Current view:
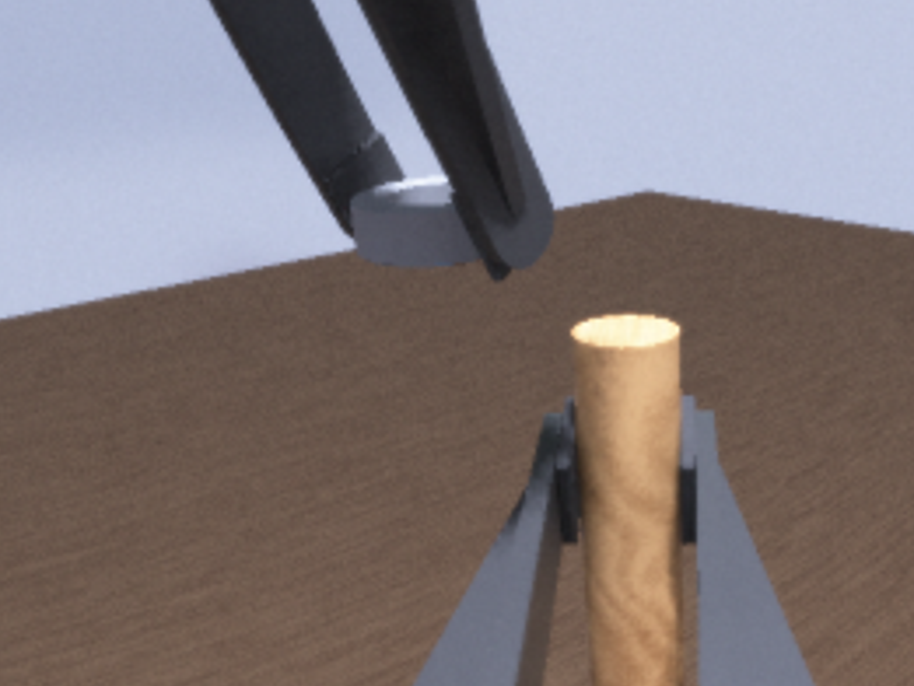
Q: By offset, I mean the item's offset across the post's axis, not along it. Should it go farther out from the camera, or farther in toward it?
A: Farther in toward the camera, 29.6 mm.
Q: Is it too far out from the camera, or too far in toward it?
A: Too far out from the camera, 29.6 mm.
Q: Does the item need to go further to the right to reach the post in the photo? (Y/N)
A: Y
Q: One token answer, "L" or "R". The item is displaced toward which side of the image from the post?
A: L
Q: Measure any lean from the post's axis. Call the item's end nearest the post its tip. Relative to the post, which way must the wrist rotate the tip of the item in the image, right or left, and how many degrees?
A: Left, 2 degrees
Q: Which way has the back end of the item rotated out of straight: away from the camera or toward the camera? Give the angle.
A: Toward the camera, 2°
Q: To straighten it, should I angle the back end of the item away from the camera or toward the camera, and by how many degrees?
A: Away from the camera, 2 degrees
